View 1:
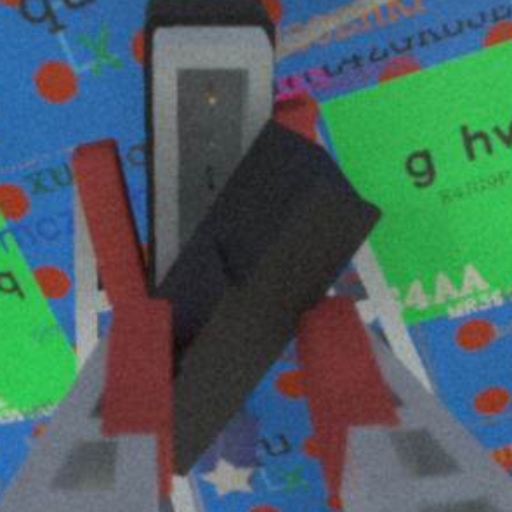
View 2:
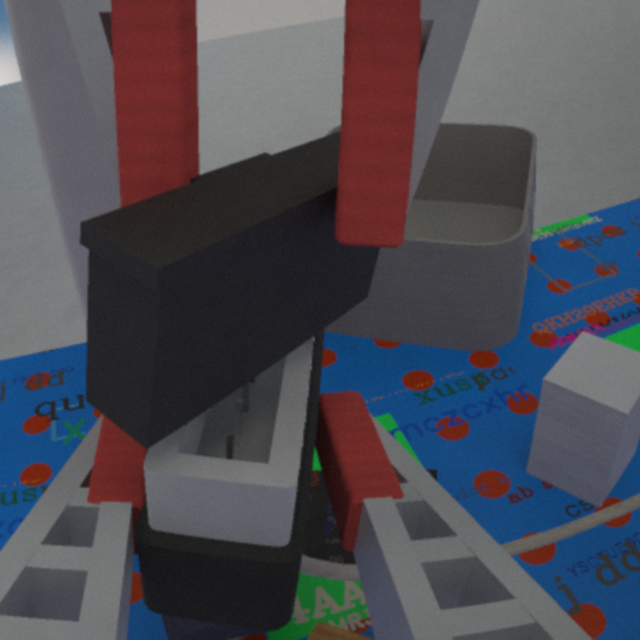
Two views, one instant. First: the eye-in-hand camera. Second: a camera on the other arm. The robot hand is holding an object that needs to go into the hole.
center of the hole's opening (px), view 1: (211, 213)
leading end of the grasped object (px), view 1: (213, 255)
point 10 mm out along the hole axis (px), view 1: (215, 251)
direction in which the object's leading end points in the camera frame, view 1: [-0.13, -0.31, 0.94]
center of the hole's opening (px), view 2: (250, 343)
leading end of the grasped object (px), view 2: (247, 345)
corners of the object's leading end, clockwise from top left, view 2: (85, 403), (313, 272), (367, 299), (146, 451)
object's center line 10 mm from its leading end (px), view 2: (260, 269)
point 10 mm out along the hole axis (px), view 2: (252, 269)
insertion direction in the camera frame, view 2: [0.03, 0.91, 0.42]
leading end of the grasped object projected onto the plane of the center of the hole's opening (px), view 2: (246, 366)
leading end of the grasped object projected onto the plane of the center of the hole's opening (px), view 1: (212, 244)

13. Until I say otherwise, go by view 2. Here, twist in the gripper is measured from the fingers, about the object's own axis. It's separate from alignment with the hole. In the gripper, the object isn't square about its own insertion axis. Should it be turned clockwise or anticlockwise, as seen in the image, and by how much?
anticlockwise, 31.3°

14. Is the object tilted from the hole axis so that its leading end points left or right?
left

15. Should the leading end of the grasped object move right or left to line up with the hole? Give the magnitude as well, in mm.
0.4 mm right

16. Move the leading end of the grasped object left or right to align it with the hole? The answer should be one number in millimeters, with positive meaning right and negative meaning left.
0.4

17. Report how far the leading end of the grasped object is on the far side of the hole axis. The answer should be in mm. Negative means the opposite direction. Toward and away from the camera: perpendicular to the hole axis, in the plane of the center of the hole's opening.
-4.6

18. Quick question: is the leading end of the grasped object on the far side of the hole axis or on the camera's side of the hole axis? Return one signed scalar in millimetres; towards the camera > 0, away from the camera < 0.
4.6

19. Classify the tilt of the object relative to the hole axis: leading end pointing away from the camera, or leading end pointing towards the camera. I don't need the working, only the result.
away

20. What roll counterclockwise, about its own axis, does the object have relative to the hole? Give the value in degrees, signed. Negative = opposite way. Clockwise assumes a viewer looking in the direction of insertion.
-31.3

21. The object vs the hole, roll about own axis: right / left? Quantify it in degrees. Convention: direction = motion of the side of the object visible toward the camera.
31.3° left
